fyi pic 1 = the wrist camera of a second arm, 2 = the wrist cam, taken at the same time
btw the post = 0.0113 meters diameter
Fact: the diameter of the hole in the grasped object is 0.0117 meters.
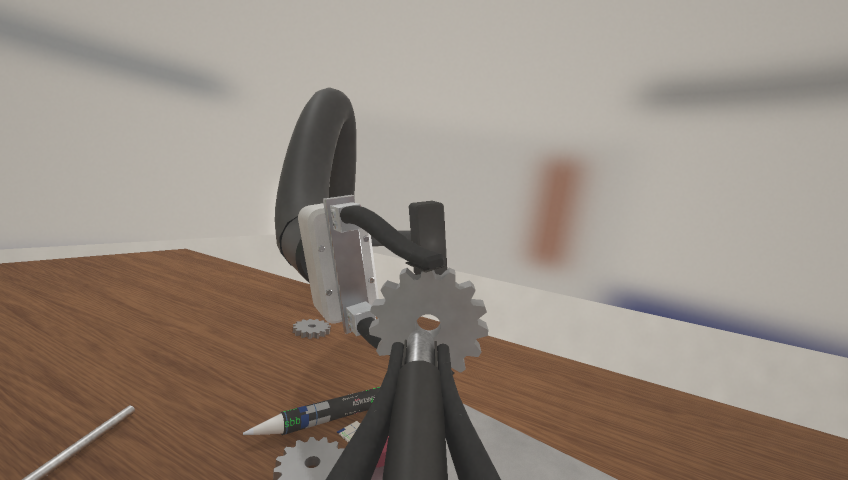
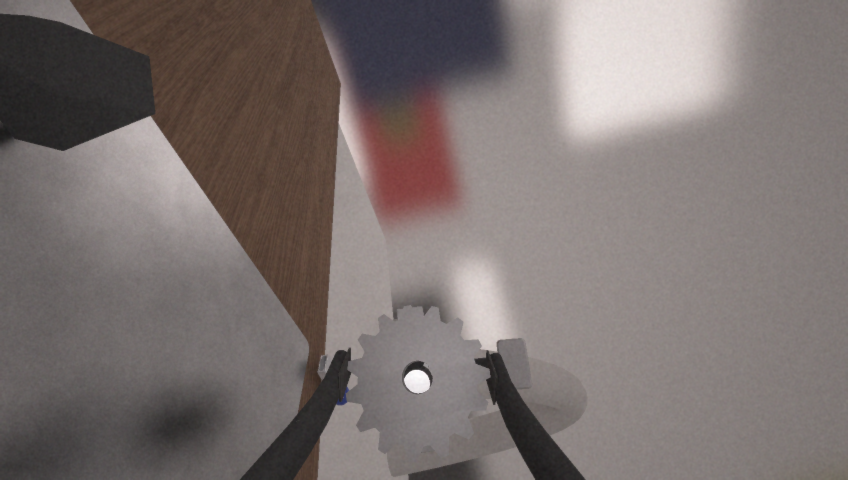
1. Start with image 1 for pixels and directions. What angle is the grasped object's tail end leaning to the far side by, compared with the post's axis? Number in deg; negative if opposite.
3
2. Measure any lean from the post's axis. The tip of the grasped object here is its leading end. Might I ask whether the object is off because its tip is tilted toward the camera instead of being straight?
Yes
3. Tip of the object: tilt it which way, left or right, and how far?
2° to the right
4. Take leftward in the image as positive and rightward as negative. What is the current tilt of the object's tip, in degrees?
2°
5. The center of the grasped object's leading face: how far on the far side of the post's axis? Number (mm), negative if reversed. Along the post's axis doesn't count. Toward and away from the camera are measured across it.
-1.1
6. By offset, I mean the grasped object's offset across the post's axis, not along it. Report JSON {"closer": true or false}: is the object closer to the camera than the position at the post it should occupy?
{"closer": true}
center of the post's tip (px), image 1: [420, 341]
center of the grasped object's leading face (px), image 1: [428, 326]
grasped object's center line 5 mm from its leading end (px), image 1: [428, 321]
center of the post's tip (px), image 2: [416, 384]
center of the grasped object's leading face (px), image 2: [418, 377]
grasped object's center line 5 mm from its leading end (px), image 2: [417, 377]
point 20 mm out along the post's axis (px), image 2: [416, 387]
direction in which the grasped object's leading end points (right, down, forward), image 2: [0.05, 0.37, 0.93]
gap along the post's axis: 11.0 mm
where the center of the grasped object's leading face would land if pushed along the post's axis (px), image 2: [418, 376]
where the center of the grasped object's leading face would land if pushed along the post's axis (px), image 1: [428, 339]
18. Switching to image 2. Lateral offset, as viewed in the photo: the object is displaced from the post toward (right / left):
Right
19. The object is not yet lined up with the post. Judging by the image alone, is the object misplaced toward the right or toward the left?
Toward the right
